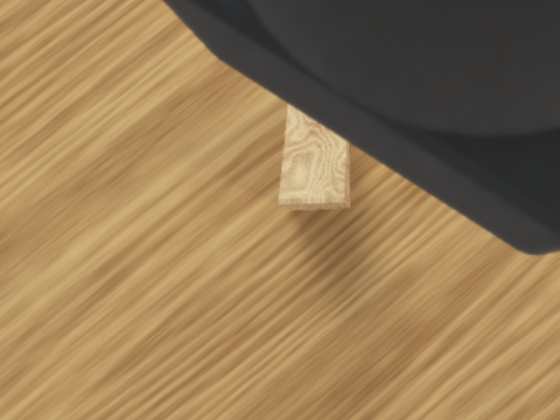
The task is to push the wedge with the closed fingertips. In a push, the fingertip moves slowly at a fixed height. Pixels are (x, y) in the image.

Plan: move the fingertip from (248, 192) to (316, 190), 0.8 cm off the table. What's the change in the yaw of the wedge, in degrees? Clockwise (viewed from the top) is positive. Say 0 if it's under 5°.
-45
